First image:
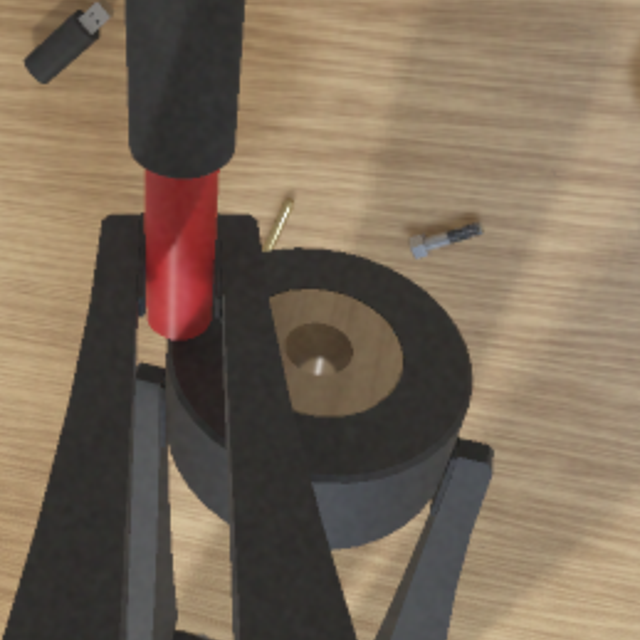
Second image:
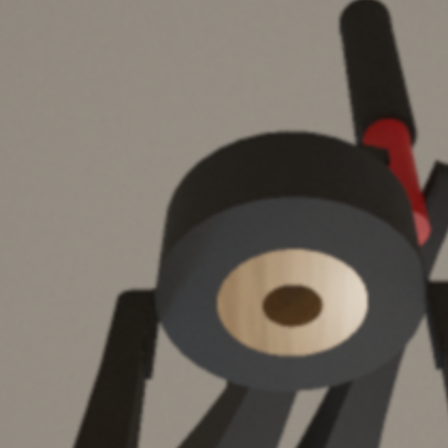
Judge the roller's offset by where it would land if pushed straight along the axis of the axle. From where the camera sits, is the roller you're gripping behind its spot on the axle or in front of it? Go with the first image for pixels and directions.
In front
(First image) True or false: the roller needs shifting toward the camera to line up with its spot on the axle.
False
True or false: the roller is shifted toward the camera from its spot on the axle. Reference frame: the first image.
True
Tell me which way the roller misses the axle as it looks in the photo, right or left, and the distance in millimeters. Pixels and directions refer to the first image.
Right, 21.5 millimeters
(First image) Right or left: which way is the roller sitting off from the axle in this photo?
right
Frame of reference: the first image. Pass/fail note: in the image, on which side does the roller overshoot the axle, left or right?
Right
